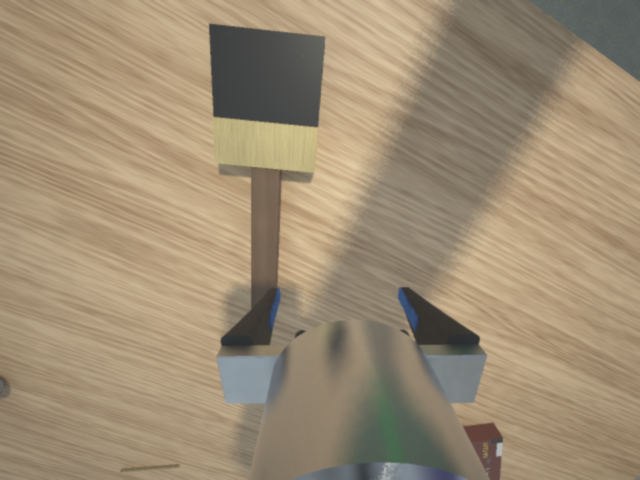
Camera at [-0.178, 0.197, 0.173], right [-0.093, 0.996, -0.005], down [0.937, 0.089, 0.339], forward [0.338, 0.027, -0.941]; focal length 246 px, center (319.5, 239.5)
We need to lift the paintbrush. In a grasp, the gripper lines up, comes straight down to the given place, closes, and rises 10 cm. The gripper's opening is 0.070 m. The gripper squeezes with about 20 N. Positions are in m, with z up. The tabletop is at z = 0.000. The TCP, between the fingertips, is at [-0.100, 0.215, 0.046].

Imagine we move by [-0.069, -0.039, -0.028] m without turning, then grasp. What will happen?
The fingers miss it, and close on air.

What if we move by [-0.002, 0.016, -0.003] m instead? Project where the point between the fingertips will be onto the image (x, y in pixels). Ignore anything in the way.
[364, 289]

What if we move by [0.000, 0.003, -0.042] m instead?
[338, 262]
